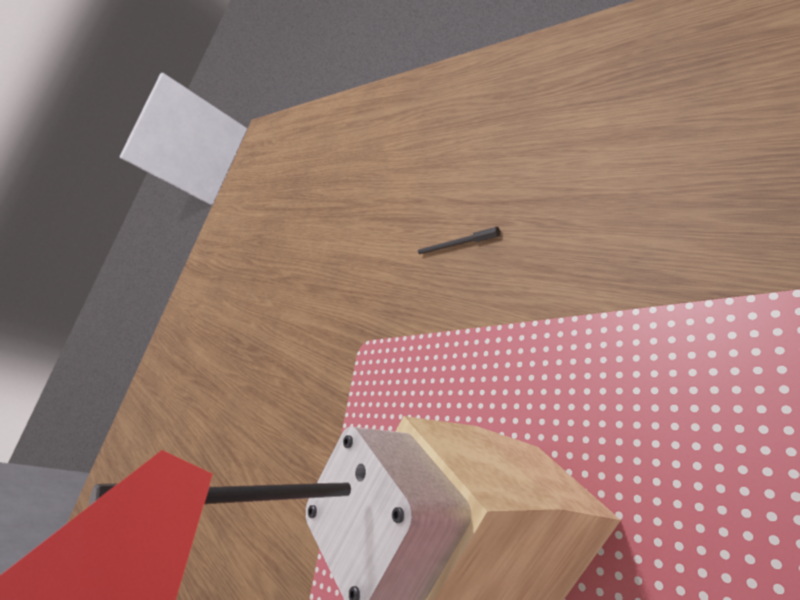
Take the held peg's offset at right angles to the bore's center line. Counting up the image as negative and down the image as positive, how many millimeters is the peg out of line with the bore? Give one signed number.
+5.2 mm
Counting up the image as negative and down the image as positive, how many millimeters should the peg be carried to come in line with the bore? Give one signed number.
-5.2 mm
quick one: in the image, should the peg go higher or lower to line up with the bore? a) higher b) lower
a
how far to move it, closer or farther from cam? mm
farther, 4.3 mm
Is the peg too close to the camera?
Yes.
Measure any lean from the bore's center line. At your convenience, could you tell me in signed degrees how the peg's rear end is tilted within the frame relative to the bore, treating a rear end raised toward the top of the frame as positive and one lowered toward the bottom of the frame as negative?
-3°
